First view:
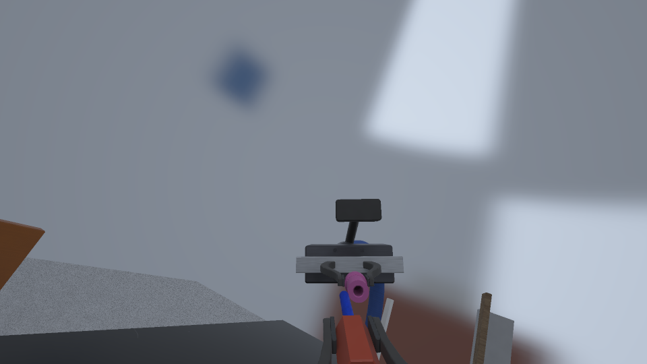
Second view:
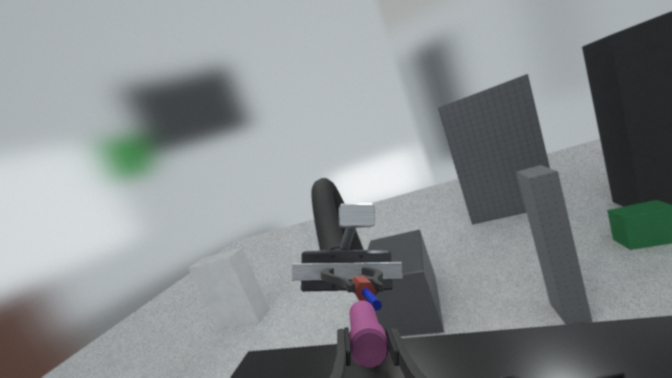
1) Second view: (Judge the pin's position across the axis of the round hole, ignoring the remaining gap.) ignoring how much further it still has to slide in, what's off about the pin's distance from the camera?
it's too far
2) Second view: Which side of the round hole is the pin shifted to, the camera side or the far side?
The far side, 3.0 mm.
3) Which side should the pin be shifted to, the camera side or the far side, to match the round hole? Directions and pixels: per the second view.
The camera side, 3.0 mm.
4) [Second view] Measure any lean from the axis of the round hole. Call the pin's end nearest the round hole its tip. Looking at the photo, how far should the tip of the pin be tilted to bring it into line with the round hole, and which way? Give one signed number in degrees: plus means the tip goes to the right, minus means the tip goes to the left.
-7°
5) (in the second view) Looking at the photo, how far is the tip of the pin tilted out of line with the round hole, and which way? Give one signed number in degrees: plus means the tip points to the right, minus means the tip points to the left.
7°
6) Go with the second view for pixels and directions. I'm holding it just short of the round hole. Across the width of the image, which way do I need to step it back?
To the left.
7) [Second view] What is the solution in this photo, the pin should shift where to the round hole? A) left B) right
A
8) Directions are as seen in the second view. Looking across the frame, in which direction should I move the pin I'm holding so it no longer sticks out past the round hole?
To the left.
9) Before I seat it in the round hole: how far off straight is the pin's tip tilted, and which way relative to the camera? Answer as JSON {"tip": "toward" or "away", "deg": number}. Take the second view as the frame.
{"tip": "toward", "deg": 10}
